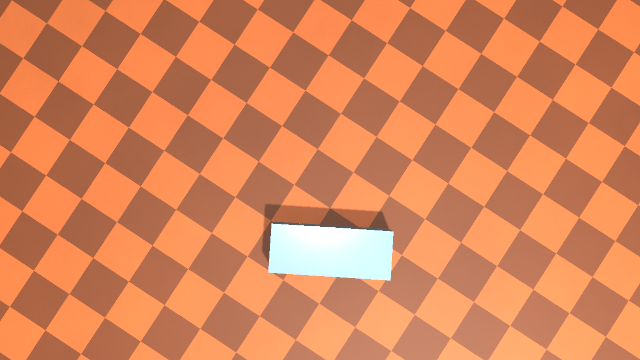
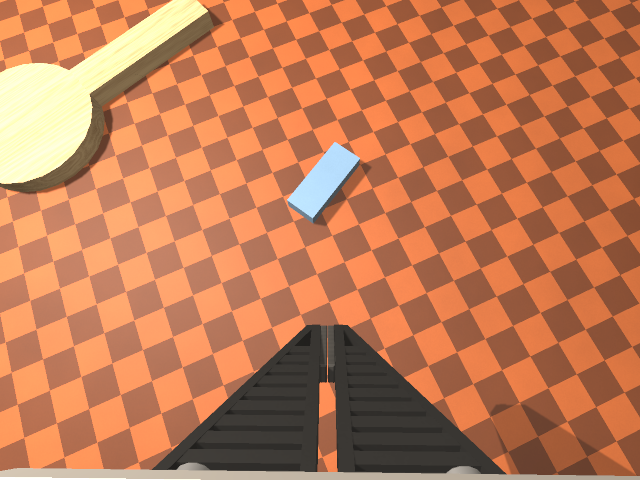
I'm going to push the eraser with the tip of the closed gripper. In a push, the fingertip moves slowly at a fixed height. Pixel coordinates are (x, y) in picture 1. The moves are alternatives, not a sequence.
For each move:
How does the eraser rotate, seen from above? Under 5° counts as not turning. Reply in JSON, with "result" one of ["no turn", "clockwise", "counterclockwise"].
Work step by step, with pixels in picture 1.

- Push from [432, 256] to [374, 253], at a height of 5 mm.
Center of mass: [330, 250]
The line of the push goes through the center of mass.
That leaves almost no lever to turn it.
Answer: {"result": "no turn"}

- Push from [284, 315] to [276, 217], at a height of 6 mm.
Center of mass: [330, 250]
Looking along the push, its line passes 22 mm left of the center of mass.
Pushing on the left turns it clockwise.
Answer: {"result": "clockwise"}

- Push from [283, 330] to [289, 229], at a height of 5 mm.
Center of mass: [330, 250]
Looking along the push, its line passes 18 mm left of the center of mass.
Pushing on the left turns it clockwise.
Answer: {"result": "clockwise"}

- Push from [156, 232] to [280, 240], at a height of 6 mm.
Center of mass: [330, 250]
Looking along the push, its line passes 3 mm left of the center of mass.
That leaves almost no lever to turn it.
Answer: {"result": "no turn"}

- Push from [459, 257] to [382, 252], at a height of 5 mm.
Center of mass: [330, 250]
The line of the push goes through the center of mass.
That leaves almost no lever to turn it.
Answer: {"result": "no turn"}
